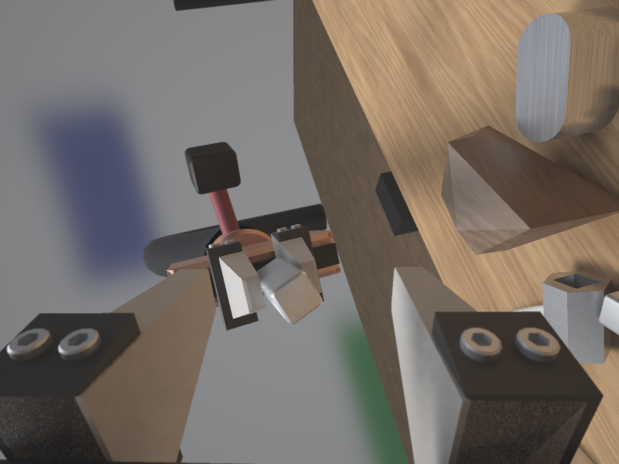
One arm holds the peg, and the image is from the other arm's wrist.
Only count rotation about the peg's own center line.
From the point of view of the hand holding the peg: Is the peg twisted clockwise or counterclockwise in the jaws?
Clockwise
